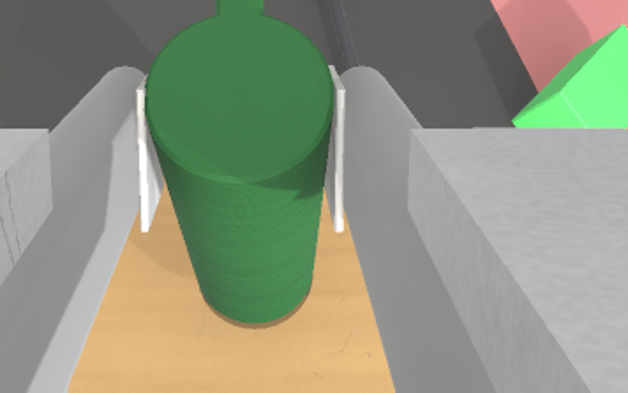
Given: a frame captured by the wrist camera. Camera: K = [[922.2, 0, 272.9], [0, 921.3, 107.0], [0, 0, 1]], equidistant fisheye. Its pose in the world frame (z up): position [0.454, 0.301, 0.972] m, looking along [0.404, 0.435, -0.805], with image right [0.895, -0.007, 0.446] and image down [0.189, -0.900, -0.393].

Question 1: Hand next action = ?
It's lined up and straight, so guide it straight in.
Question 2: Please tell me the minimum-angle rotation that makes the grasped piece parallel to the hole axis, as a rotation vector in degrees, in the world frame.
[0, 0, 0]
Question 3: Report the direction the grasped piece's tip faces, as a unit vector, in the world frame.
[0.45, 0.00, -0.89]
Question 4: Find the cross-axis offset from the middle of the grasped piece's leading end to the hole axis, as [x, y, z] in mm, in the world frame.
[0.0, 0.0, 0.0]
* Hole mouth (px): [255, 272]
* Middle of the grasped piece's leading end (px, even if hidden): [254, 267]
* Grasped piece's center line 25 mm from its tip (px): [251, 231]
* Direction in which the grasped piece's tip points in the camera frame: [0.01, 0.43, 0.90]
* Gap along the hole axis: 4.7 mm
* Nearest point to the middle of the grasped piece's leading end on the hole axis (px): [254, 267]
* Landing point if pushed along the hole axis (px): [255, 272]
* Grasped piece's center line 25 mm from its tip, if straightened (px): [251, 230]
